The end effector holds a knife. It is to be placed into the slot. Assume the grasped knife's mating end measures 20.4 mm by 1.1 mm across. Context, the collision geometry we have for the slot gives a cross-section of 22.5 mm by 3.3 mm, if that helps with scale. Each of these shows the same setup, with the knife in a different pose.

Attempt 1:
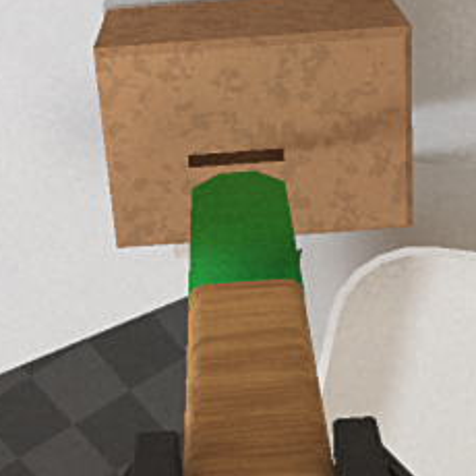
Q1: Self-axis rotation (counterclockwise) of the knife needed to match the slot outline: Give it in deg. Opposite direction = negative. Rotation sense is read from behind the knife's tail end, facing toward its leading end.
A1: 0
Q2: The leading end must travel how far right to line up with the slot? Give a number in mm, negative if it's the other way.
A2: 0
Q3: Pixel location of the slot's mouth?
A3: (236, 158)
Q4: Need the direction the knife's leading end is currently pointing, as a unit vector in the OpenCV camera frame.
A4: [-0.02, -0.35, 0.94]

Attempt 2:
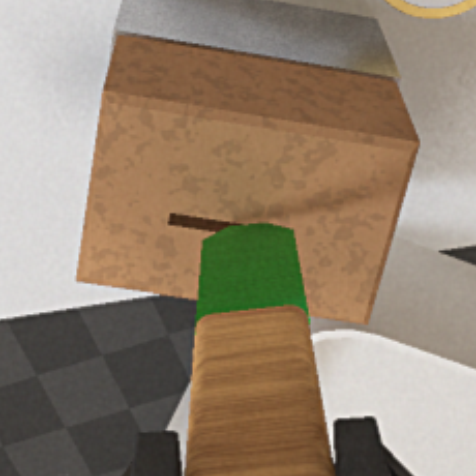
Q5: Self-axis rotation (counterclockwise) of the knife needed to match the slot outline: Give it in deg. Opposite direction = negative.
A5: -17
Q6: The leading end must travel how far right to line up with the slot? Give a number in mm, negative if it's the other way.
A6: -7
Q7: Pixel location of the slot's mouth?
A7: (216, 226)
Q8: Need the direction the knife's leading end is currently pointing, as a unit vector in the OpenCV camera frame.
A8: [0.00, -0.23, 0.97]

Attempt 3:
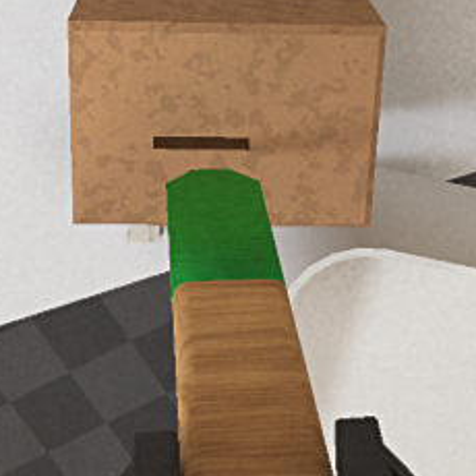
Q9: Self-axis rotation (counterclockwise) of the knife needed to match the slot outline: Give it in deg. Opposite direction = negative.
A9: -1
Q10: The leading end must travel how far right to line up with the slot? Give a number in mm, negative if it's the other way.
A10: -2
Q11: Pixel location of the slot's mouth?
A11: (201, 143)
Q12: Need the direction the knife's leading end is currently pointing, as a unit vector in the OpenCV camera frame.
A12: [-0.08, -0.36, 0.93]
